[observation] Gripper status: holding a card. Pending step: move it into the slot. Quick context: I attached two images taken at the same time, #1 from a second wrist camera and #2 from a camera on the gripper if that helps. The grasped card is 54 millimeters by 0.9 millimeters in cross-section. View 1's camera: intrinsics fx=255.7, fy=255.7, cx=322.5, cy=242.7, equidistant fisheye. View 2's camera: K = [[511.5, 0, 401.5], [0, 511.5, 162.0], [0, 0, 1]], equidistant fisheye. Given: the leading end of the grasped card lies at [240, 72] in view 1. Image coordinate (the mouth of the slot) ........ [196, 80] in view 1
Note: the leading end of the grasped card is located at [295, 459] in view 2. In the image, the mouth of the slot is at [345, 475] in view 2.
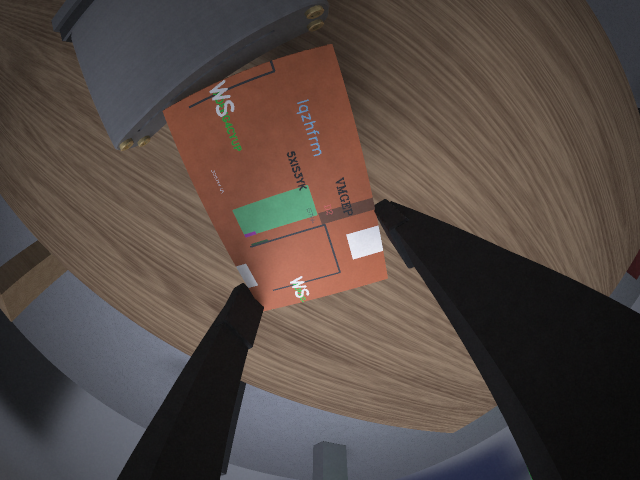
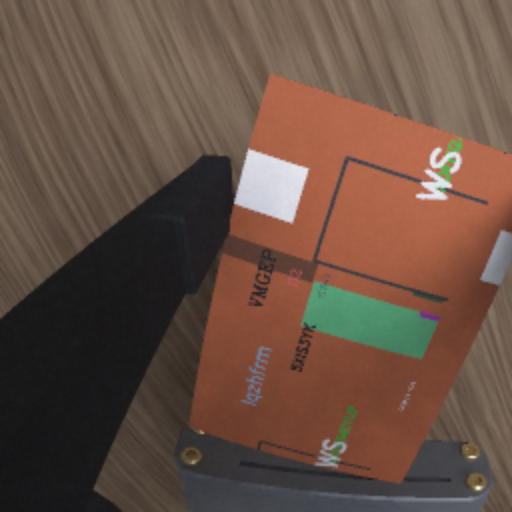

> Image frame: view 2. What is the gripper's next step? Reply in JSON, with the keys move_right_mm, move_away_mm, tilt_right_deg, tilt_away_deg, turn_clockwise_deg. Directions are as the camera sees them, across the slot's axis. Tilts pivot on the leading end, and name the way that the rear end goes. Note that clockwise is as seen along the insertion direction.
{"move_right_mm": 12.9, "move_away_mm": 1.5, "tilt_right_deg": -11, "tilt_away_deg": -6, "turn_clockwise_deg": -2}
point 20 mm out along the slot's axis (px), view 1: [225, 131]
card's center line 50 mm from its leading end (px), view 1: [294, 220]
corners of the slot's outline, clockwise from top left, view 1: [138, 130], [271, 30], [272, 32], [141, 129]
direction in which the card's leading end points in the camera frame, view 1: [-0.28, -0.81, -0.51]
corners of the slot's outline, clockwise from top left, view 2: [243, 460], [447, 477], [448, 482], [242, 465]
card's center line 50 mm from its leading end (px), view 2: [353, 294]
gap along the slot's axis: 7 mm
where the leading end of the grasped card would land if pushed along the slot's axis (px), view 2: [294, 474]
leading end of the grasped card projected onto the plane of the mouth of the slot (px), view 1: [229, 54]
